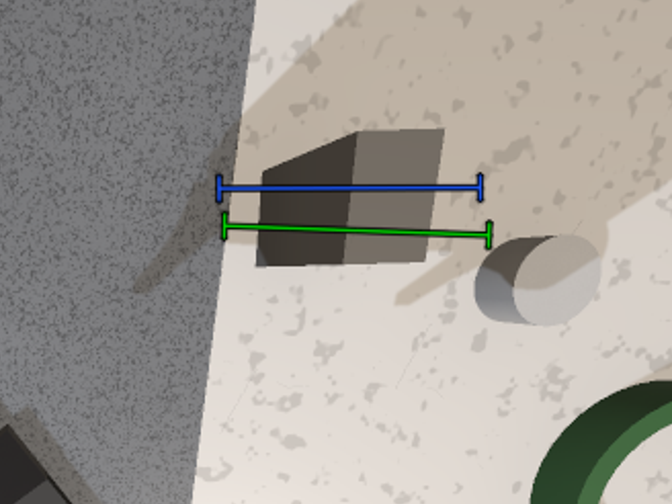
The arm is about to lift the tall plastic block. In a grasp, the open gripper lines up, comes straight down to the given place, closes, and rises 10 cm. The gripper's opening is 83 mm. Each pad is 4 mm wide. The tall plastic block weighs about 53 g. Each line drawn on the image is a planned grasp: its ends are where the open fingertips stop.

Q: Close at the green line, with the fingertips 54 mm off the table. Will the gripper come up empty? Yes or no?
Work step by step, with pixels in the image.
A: Open fingertips: [224, 225] and [488, 235]
Way in: clear.
The fingers overlap it by 18 mm from their tips.
Width at the pads: 23 mm
Once gripped, the pads press on it head-on.
Weight: about 53 g
Center of mass: [332, 210], 7 mm horizontally from the middle of where it's gripped
The pads can hold that.
Answer: No
